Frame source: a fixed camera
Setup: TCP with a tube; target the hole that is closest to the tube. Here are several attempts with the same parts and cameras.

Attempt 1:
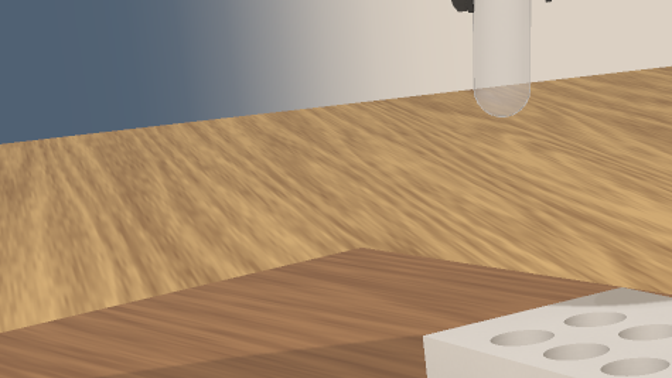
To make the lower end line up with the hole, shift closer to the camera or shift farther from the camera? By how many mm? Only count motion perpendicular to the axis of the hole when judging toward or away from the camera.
4.3 mm closer
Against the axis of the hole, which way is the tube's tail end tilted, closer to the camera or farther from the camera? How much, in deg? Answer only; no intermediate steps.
4° closer
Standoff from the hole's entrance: 44.8 mm

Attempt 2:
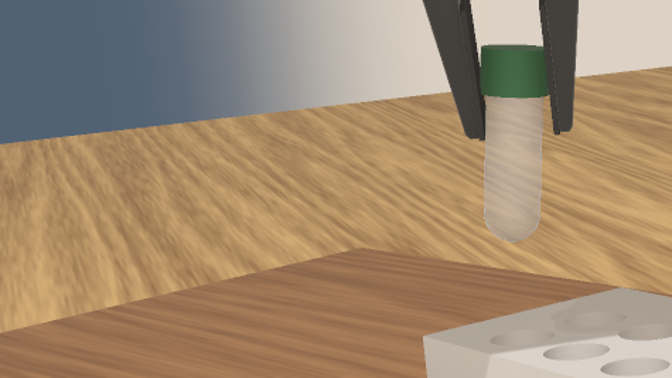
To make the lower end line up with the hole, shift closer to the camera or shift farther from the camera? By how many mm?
4.9 mm closer
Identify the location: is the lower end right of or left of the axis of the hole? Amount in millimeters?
0.3 mm left
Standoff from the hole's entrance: 19.3 mm
